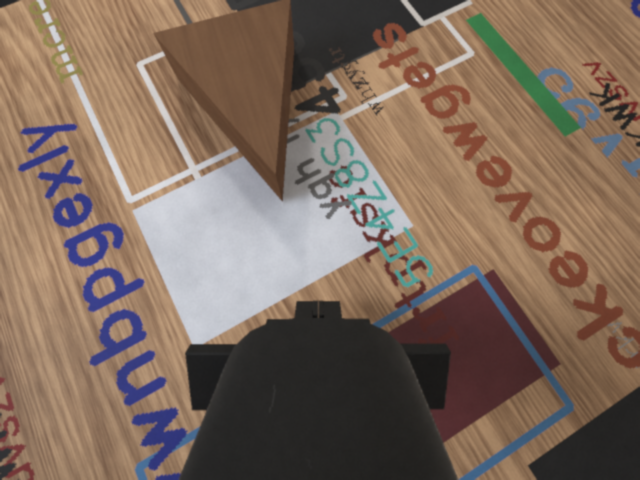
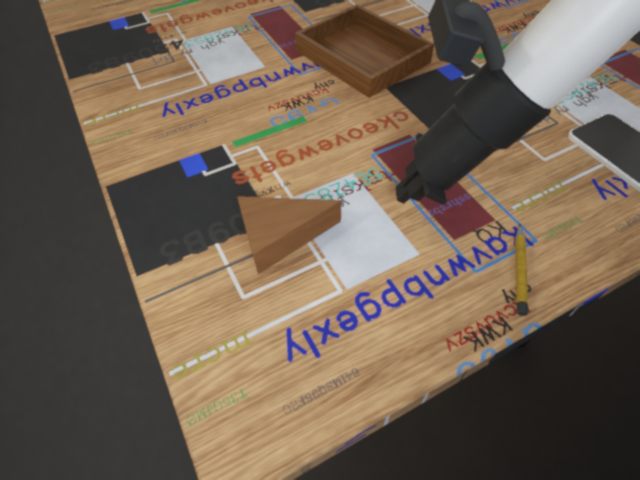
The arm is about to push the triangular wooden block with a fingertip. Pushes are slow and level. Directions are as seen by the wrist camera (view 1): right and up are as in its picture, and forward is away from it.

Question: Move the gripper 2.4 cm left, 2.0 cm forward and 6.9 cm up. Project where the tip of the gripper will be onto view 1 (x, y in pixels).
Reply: [273, 170]

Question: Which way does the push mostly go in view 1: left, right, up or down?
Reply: up

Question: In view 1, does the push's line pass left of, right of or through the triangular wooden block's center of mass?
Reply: Through it

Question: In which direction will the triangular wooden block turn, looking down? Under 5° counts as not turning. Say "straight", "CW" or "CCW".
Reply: straight

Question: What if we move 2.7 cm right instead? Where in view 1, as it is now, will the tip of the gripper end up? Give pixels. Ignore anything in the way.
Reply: [374, 309]

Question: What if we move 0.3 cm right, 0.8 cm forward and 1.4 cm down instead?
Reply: [323, 334]
